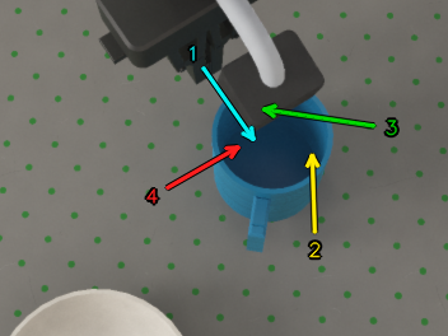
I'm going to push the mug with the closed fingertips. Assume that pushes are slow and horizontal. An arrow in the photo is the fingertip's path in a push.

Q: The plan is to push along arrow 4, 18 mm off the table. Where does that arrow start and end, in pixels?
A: From [167, 187] to [237, 147]

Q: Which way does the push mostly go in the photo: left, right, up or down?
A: right

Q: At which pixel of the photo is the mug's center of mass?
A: [268, 163]

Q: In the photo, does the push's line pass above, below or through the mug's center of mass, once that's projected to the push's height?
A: Above it

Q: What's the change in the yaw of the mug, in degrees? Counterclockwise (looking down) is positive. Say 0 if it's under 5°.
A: -44
